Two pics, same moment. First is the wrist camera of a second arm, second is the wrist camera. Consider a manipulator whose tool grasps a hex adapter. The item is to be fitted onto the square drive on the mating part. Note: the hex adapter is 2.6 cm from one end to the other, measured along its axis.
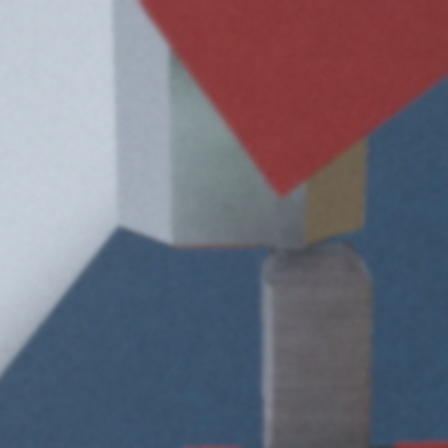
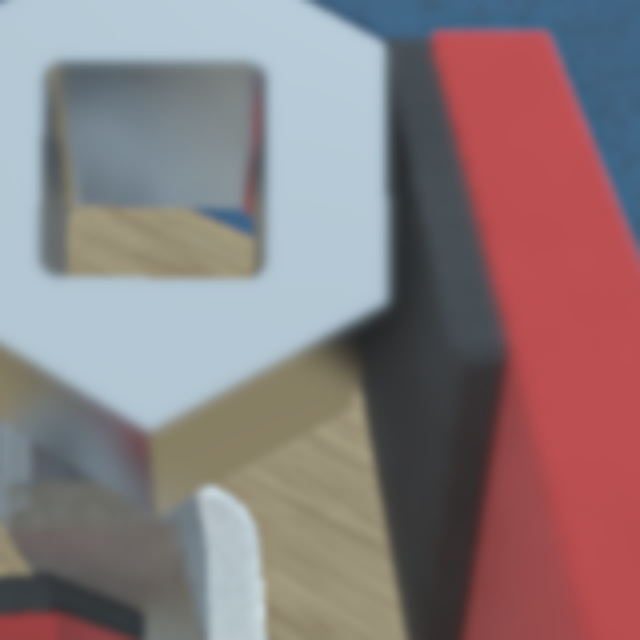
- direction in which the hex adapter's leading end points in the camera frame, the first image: [0.00, 0.94, 0.33]
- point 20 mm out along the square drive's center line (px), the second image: (48, 344)

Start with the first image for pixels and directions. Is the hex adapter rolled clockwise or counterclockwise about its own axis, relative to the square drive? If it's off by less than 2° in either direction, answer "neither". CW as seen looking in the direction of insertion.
clockwise
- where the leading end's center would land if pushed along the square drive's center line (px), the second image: (161, 303)
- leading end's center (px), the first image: (240, 228)
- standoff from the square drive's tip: 1.2 mm
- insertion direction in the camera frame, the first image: [0.03, 0.93, 0.37]
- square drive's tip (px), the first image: (315, 249)
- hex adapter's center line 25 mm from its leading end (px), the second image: (153, 172)
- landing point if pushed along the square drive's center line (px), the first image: (240, 241)
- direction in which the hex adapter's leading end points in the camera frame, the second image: [0.08, 0.28, 0.96]

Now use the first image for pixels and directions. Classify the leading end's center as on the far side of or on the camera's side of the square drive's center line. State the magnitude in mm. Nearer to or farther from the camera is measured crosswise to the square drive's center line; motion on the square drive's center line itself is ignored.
far side, 4.0 mm
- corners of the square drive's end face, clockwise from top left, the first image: (270, 241), (353, 239), (362, 258), (274, 260)
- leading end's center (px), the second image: (159, 298)
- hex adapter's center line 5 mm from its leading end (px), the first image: (240, 174)

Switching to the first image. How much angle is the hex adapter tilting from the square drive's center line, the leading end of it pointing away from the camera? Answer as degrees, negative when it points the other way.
-2
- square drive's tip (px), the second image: (81, 430)
